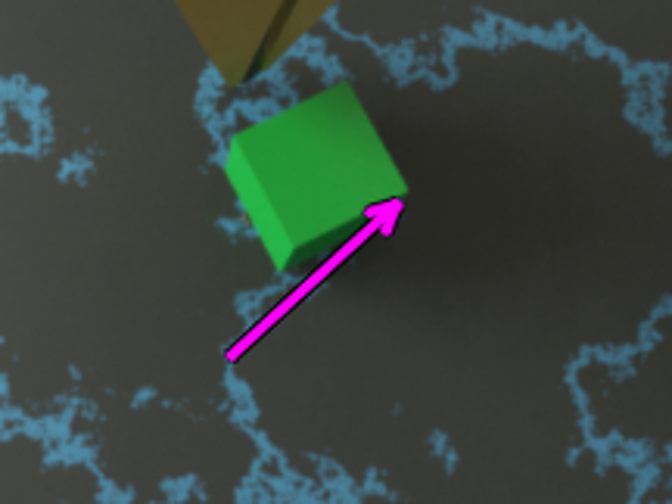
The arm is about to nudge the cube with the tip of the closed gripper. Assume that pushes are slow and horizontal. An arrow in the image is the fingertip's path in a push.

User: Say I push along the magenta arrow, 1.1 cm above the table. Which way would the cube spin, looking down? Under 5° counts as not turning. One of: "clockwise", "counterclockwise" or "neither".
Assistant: counterclockwise
